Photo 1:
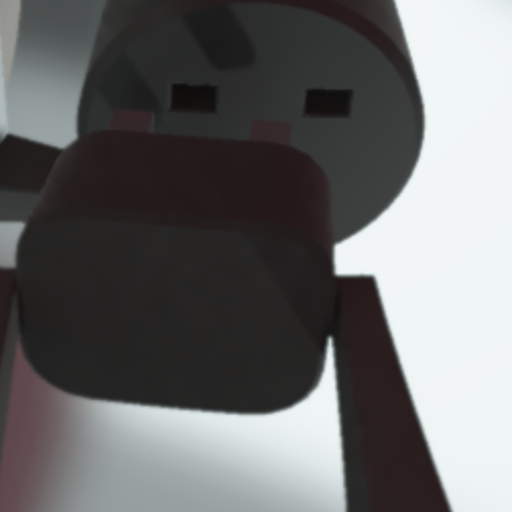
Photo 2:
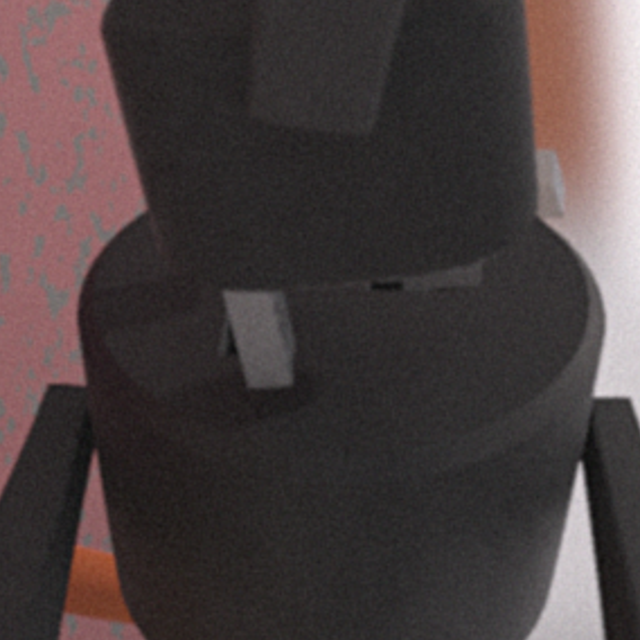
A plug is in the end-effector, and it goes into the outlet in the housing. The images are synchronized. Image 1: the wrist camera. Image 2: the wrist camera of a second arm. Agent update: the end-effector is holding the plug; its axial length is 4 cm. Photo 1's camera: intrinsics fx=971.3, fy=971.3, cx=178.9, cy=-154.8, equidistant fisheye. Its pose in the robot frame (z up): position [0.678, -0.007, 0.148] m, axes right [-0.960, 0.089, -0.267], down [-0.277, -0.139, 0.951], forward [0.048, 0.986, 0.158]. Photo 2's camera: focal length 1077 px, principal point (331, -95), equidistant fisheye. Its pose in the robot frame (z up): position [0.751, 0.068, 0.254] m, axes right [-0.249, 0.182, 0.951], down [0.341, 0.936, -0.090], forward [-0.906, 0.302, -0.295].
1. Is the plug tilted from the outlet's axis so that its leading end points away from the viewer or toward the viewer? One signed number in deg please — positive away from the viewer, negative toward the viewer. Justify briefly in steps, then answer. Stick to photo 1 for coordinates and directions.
If it were straight, the plug would be seen about 39° from end-on
It's seen about 30° from end-on
Its back end leans 39 - 30 = 9° toward the viewer, so its leading end points away from the viewer
So: 9
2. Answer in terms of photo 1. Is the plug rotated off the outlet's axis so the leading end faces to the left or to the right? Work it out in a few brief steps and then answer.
Leading end at (200, 175)
30 mm back along its center line: (179, 280)
If it were straight, that would be at (191, 305)
The difference has a component of 11.6 px to the left
At about 7.19 px/mm, that's 11.6 / 7.19 = 1.6 mm
Its back end leans asin(1.6 / 30) = 3° that way, so its leading end points to the right
So: right
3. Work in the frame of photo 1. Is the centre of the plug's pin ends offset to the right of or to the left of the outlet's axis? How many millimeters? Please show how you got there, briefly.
Leading end at (200, 175), outlet at (256, 147)
Gap along the axis ≈ 5.0 mm
Pushed straight in, it lands at (201, 157)
Its miss has a component of 55.0 px to the left
Scale that way ≈ 5.93 px/mm
Offset = 55.0 / 5.93 = 9.3 mm
So: left, 9.3 mm
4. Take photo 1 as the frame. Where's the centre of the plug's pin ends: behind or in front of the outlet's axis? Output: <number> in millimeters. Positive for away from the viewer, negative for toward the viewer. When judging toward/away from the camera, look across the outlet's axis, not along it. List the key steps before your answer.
Photo 1: leading end at (200, 175), outlet at (256, 147)
Photo 2: leading end at (370, 287), outlet at (343, 274)
Let g be the gap along the axis, d the offset away from photo 1's camera, and s the offset to the right in photo 1
s ≈ -9.3 mm
In photo 1 it looks 4.7 mm out along the axis: 0.6 g + 0.8 d + 0.04 s = 4.7
In photo 2 it looks -1.3 mm out along the axis: 0.81 g + 0.01 d + 0.58 s = -1.3
Solving: g = 5.0 mm, d = 2.6 mm
So: 2.6
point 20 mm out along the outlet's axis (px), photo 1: (257, 225)
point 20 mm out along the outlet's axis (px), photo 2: (347, 119)
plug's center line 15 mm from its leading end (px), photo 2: (350, 169)
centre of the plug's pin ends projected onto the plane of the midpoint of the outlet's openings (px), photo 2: (368, 324)
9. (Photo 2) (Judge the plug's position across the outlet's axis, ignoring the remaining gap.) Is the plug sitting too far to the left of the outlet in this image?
No
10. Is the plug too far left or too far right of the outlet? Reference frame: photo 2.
right
